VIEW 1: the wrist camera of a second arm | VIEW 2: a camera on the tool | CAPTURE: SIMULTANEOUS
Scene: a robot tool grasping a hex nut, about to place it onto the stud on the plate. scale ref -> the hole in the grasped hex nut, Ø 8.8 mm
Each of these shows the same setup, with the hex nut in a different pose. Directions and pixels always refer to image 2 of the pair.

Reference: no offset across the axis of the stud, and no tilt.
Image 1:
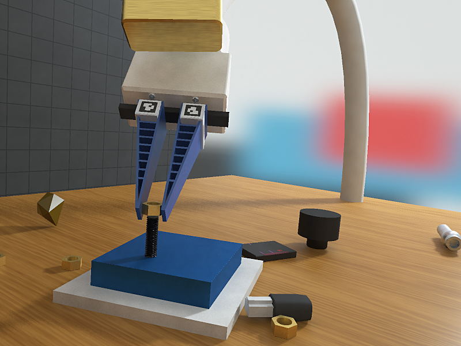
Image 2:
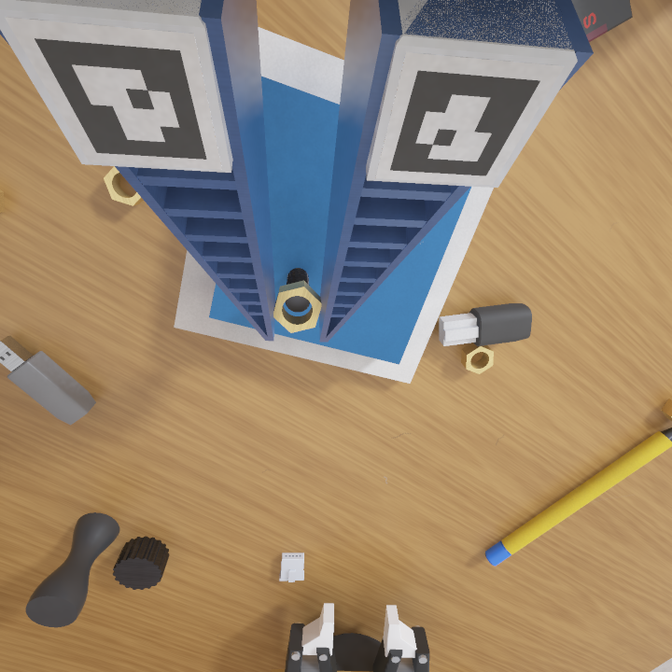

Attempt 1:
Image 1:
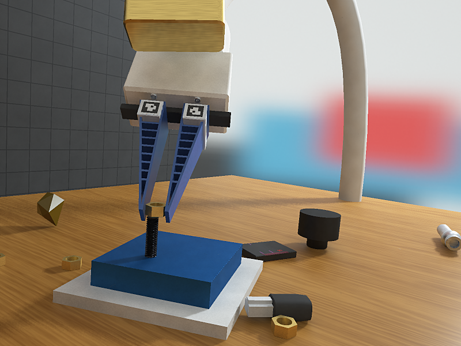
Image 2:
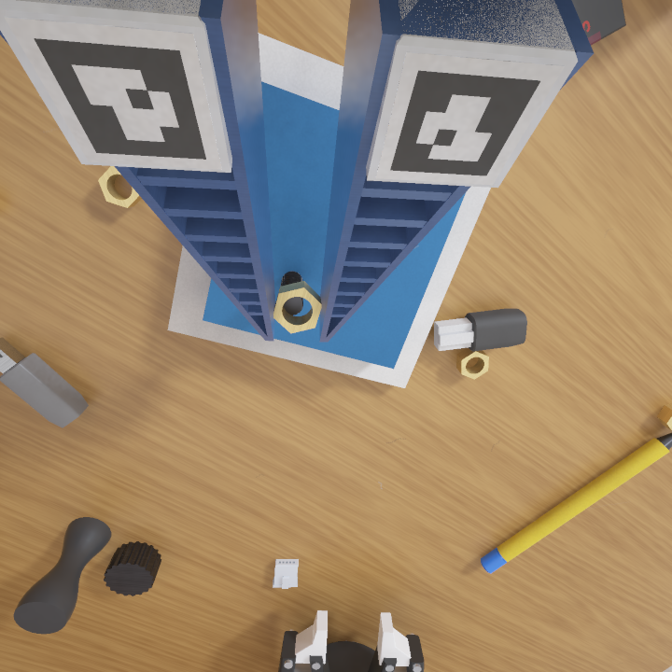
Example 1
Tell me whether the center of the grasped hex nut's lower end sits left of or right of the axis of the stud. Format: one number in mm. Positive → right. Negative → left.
2
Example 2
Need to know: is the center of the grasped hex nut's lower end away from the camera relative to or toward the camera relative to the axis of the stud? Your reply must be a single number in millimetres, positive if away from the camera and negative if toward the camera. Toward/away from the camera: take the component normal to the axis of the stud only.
-1
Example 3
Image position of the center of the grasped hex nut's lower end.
(297, 303)

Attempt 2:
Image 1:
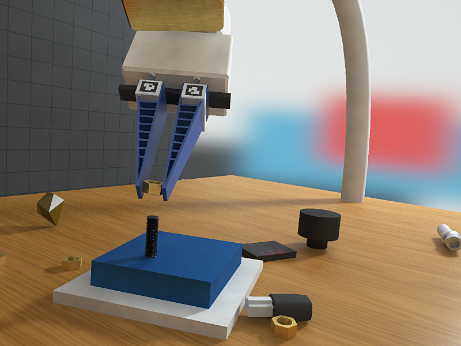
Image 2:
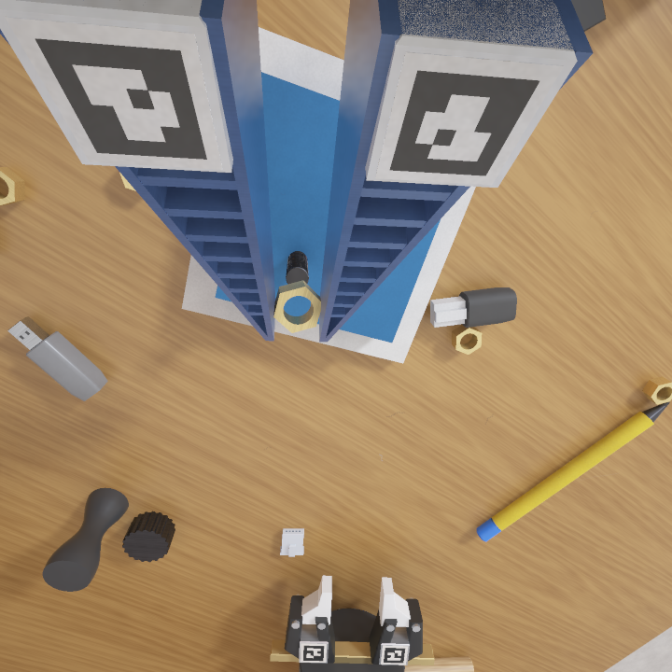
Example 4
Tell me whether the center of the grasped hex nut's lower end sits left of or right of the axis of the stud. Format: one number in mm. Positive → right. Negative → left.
0
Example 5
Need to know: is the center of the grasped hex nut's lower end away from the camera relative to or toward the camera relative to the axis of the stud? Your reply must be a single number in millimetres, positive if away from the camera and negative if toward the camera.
3
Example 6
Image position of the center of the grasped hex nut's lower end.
(296, 302)
